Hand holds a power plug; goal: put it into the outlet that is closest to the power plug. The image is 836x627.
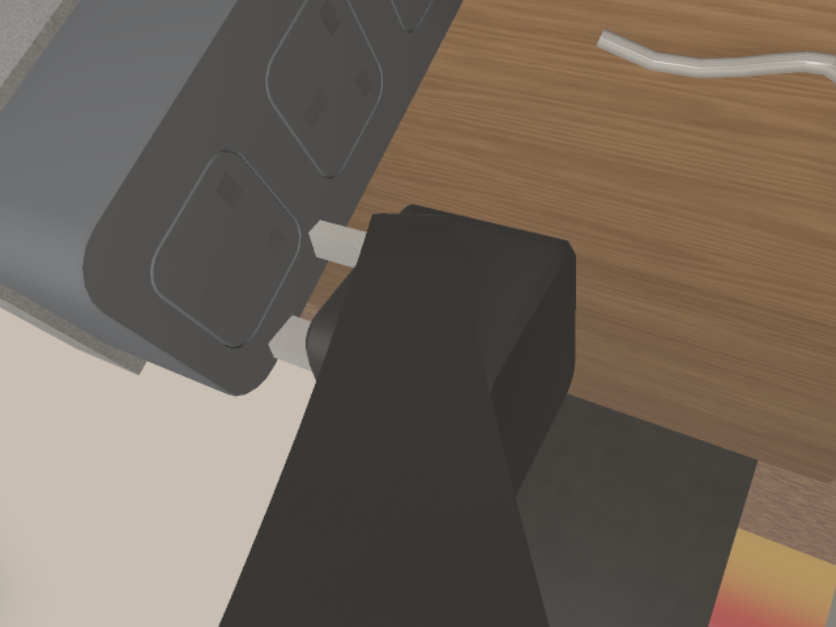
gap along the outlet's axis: 24 mm
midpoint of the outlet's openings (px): x=234, y=254
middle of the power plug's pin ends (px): x=303, y=309
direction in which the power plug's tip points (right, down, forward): [-0.86, -0.27, 0.43]
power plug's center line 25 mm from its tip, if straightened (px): x=410, y=344

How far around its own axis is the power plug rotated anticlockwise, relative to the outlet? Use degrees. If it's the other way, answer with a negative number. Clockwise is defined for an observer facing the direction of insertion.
-19.4

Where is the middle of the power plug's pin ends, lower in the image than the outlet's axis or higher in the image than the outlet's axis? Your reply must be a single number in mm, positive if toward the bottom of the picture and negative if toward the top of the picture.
7

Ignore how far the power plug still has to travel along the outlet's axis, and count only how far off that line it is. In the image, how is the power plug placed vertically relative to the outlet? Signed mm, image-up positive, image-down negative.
-7 mm
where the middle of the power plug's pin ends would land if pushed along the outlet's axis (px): x=212, y=279

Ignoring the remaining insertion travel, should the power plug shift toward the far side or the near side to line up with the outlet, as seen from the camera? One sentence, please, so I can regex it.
It should shift toward the far side.
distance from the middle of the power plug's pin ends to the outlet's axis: 8 mm
